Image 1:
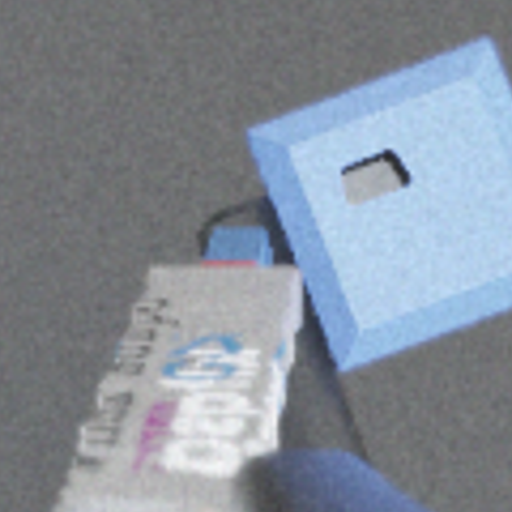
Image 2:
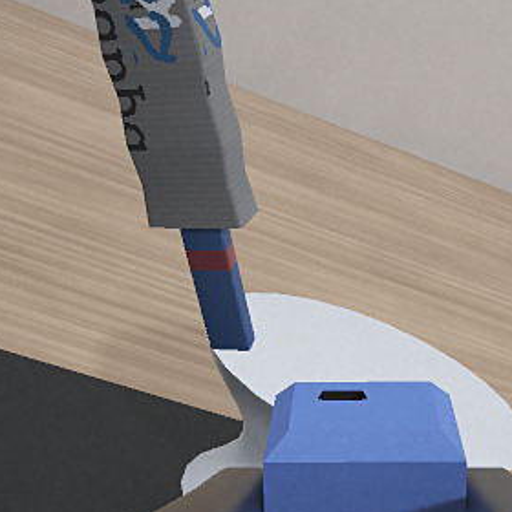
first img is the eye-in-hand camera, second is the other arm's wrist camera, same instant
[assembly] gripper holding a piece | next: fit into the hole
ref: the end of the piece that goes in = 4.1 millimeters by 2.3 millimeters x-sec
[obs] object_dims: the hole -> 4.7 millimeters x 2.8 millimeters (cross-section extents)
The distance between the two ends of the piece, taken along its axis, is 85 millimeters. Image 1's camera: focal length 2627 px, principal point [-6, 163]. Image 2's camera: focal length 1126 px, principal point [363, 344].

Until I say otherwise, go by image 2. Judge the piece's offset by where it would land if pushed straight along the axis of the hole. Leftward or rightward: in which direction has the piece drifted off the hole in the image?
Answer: Leftward

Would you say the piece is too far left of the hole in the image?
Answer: Yes

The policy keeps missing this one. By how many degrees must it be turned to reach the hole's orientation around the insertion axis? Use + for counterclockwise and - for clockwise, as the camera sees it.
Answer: 21°

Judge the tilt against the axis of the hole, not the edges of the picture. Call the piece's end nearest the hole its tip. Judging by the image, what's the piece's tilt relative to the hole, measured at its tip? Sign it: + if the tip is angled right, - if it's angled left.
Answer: 10°

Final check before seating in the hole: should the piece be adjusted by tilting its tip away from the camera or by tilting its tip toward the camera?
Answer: It should be adjusted by tilting its tip 13° toward the camera.

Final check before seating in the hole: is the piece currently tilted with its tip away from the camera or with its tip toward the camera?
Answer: It is tilted with its tip 13° away from the camera.

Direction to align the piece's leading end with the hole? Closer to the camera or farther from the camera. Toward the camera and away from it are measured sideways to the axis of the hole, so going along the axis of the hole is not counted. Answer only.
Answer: farther
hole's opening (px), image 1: [373, 177]
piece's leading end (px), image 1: [240, 244]
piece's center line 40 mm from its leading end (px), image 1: [180, 442]
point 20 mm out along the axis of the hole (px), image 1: [385, 159]
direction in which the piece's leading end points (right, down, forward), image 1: [0.17, -0.22, 0.96]
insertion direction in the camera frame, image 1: [0.11, 0.06, 0.99]
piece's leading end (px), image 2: [234, 344]
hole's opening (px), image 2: [342, 395]
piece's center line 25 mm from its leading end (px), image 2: [170, 83]
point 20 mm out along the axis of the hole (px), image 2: [341, 185]
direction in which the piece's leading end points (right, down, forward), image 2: [0.15, 0.85, 0.50]
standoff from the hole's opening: 5.4 mm
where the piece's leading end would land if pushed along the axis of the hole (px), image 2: [236, 399]
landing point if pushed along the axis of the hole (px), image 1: [241, 246]

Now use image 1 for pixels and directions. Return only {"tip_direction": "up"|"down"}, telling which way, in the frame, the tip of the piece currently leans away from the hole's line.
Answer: {"tip_direction": "up"}
